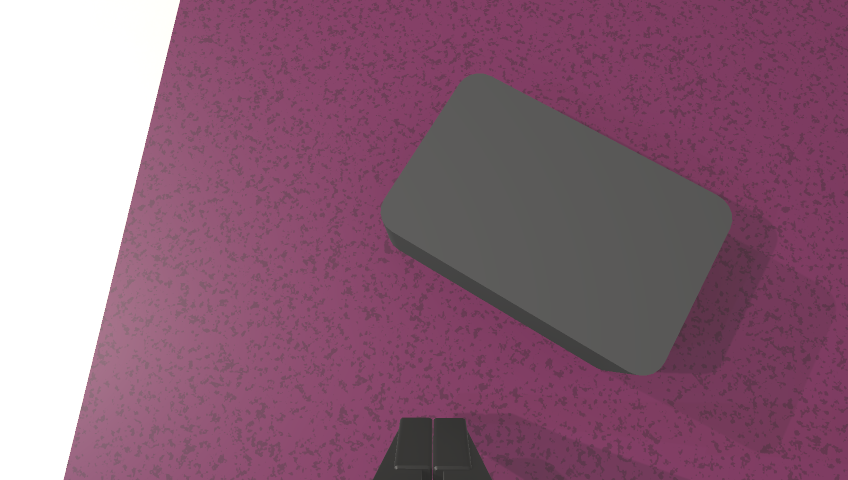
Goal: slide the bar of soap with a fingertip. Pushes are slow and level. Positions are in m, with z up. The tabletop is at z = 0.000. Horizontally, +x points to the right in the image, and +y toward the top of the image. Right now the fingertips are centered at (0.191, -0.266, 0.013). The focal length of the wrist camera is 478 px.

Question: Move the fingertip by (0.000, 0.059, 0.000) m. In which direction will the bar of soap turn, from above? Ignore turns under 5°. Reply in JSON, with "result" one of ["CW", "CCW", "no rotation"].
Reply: {"result": "CW"}

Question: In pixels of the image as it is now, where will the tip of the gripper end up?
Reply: (432, 223)

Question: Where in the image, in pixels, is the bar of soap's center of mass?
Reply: (544, 224)

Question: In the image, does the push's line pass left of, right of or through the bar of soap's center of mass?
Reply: Left of it

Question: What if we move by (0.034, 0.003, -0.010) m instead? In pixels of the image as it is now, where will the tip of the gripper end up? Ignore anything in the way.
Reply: (546, 412)
